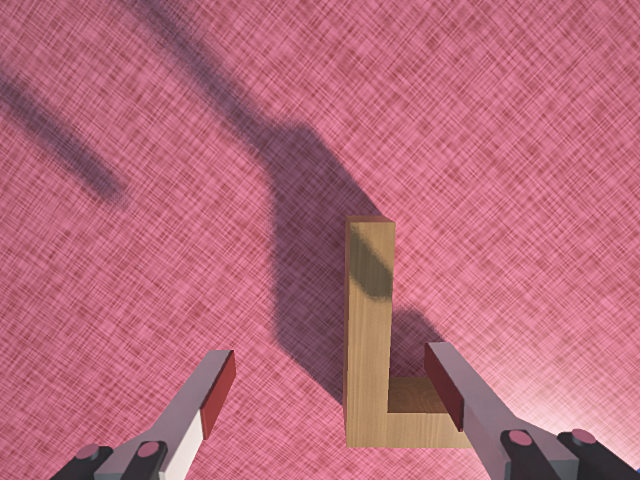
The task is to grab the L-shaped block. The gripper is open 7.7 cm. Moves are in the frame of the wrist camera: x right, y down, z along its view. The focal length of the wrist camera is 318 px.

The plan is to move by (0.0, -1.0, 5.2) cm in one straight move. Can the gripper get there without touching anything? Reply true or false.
false
